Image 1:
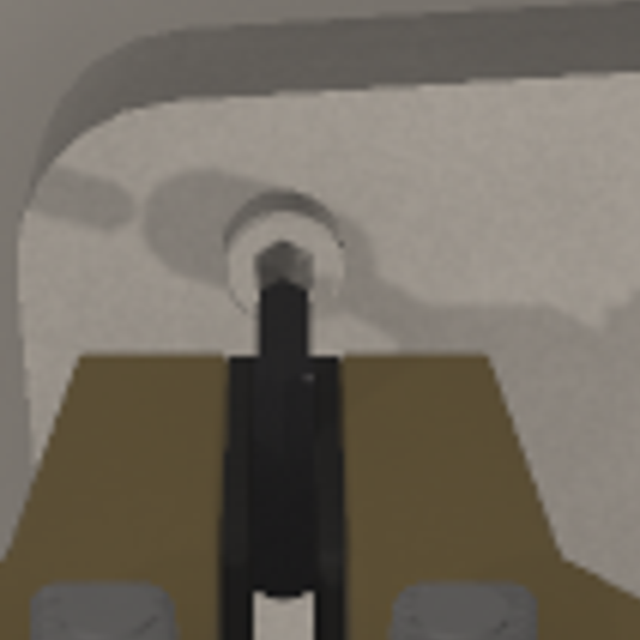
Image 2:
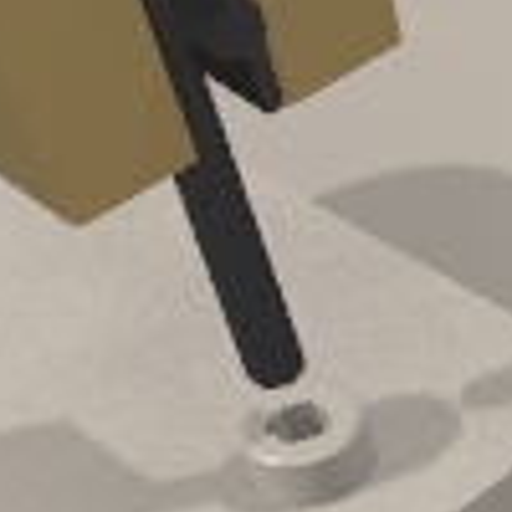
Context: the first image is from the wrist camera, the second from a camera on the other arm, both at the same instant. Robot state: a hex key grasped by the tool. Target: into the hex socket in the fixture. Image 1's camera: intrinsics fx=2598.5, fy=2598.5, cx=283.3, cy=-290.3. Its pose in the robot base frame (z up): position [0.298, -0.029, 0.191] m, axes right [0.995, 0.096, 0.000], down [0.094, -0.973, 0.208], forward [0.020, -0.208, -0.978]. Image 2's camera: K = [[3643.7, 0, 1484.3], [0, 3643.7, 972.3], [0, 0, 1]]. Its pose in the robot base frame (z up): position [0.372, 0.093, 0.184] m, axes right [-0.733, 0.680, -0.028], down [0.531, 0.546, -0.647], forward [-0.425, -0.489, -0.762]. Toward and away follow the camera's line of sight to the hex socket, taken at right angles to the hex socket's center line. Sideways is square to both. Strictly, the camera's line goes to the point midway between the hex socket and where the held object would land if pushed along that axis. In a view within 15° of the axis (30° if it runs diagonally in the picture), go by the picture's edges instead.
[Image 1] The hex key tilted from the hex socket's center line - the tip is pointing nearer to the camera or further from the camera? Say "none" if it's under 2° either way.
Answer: none
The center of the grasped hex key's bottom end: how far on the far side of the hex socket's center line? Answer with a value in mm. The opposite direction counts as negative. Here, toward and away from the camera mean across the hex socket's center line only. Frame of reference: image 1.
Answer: 0.6
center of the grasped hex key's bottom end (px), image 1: [283, 302]
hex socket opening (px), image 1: [283, 270]
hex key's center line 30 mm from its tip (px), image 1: [283, 526]
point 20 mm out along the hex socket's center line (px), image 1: [283, 403]
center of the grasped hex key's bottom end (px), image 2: [278, 373]
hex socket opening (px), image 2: [299, 420]
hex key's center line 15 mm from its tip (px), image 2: [213, 195]
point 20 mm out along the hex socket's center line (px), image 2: [214, 184]
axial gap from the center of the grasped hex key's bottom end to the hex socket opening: 3.8 mm
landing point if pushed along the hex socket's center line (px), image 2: [293, 416]
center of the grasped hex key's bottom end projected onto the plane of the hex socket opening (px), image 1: [283, 279]
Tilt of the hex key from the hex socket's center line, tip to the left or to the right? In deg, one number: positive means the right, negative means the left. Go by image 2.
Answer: 0
